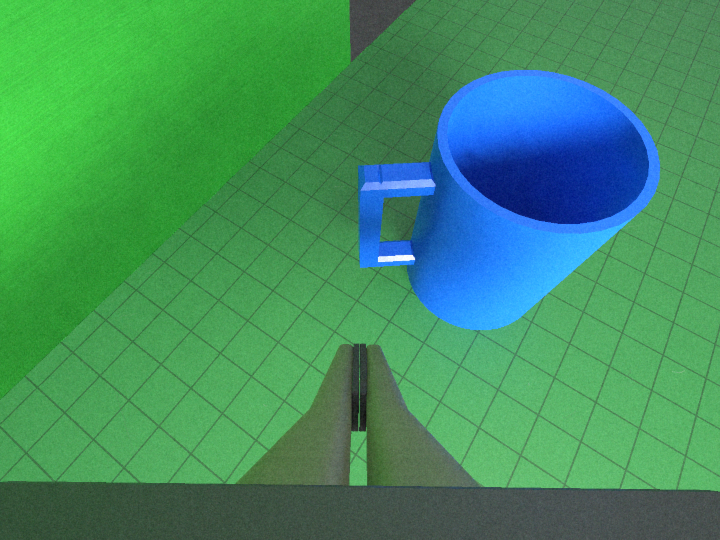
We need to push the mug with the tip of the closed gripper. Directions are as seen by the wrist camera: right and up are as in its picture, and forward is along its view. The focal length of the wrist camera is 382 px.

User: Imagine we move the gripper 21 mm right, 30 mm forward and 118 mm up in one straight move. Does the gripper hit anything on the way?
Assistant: Yes
